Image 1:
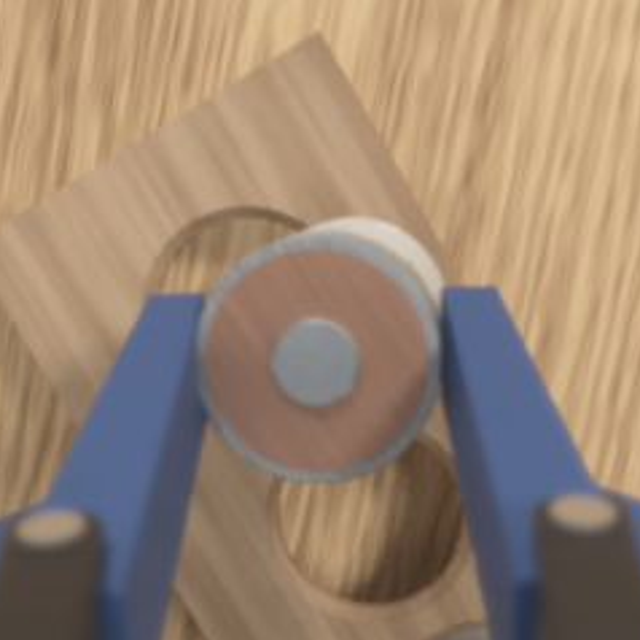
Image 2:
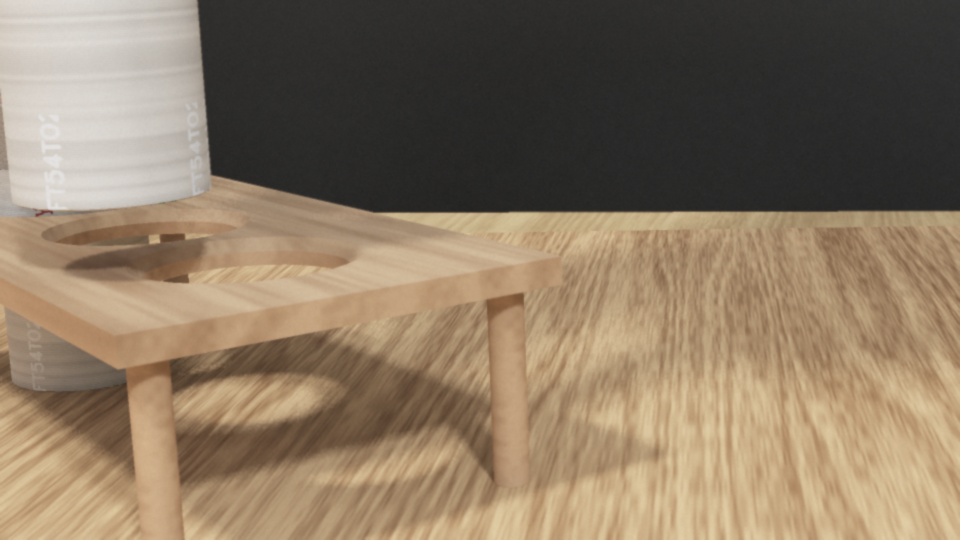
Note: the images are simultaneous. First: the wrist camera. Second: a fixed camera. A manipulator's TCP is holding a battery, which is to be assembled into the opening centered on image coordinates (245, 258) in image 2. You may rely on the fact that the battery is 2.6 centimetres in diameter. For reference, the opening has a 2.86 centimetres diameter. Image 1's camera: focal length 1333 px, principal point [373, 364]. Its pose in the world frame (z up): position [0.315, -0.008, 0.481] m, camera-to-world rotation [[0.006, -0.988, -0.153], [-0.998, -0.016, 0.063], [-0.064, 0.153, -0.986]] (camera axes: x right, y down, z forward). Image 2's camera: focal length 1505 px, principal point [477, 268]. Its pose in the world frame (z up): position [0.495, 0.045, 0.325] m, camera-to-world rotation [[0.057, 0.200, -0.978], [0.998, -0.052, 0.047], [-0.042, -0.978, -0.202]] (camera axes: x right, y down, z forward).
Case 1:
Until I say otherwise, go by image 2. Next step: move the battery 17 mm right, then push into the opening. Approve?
Yes. It's already straight, so go ahead.
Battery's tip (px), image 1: [355, 310]
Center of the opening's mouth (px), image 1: [248, 315]
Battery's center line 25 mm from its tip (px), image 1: [338, 332]
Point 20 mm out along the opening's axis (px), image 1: [224, 332]
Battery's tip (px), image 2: [113, 195]
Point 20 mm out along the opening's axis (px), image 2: [234, 112]
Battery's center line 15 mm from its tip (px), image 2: [103, 83]
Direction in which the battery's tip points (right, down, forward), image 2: [0.04, 0.98, 0.21]
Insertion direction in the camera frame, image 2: [0.04, 0.98, 0.20]
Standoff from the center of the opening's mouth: 10 mm
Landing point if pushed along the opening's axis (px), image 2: [120, 267]
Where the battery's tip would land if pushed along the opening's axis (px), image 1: [360, 303]
